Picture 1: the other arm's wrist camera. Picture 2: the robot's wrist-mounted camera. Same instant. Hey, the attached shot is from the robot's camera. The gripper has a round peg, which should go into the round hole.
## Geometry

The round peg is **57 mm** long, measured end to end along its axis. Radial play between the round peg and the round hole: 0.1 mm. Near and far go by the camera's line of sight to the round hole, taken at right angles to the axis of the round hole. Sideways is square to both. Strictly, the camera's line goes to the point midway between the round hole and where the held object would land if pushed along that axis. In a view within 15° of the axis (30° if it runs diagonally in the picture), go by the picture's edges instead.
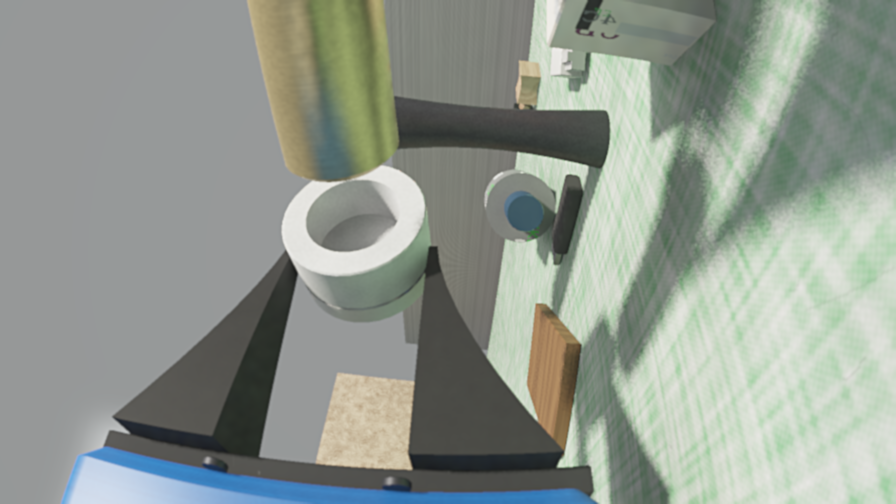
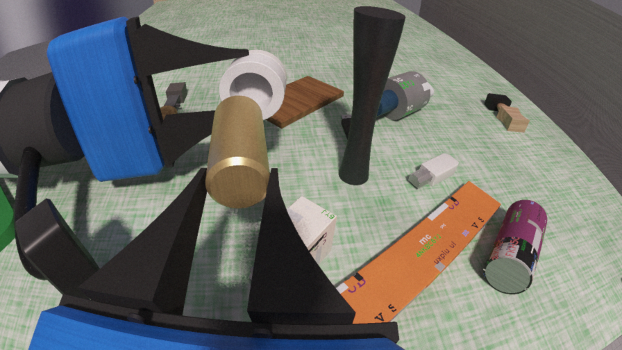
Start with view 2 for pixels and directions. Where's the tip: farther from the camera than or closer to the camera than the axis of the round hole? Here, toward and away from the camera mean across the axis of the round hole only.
farther

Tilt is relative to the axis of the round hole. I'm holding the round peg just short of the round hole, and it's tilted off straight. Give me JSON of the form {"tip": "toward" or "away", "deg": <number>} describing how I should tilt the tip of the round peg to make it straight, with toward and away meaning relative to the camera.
{"tip": "toward", "deg": 5}

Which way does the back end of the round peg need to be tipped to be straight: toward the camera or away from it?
The back end needs to be tipped away from the camera.

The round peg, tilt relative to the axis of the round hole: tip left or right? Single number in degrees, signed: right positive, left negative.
-10
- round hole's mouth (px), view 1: [352, 213]
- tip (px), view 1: [342, 156]
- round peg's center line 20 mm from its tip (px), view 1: [327, 68]
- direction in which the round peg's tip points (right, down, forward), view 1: [0.04, 0.75, 0.66]
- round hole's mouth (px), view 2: [250, 92]
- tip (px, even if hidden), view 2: [238, 115]
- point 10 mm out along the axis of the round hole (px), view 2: [247, 100]
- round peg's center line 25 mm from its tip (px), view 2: [238, 141]
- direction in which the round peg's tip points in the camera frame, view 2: [-0.18, -0.61, 0.77]
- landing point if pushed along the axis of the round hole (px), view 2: [245, 97]
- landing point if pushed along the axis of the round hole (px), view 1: [361, 222]

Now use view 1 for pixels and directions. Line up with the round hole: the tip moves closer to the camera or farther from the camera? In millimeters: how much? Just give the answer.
4 mm farther
